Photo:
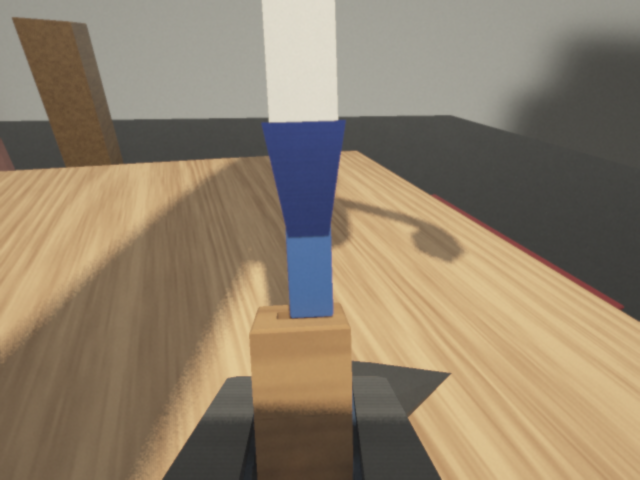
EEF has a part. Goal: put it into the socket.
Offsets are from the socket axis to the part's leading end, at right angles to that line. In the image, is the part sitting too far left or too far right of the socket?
Right

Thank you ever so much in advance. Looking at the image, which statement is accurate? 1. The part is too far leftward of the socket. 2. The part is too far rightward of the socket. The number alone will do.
2

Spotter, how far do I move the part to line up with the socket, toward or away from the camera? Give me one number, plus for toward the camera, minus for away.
-1 mm
